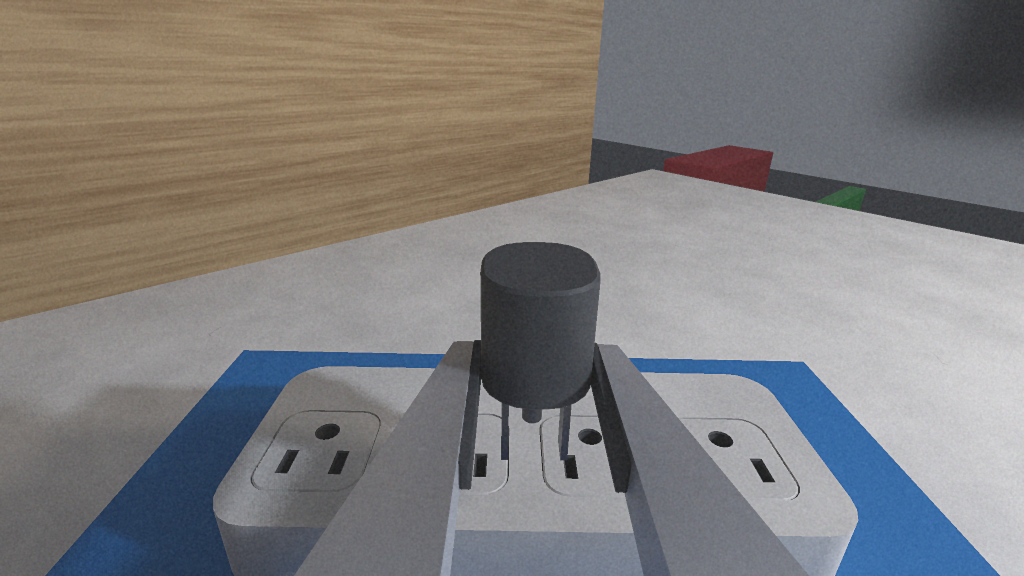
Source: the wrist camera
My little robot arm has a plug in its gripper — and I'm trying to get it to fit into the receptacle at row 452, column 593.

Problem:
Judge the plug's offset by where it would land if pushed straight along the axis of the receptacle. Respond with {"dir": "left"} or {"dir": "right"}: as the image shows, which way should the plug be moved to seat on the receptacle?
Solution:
{"dir": "right"}
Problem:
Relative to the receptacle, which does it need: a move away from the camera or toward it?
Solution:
away
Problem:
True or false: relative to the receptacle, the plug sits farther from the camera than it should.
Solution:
False
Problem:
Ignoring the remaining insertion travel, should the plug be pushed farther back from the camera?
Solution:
Yes.
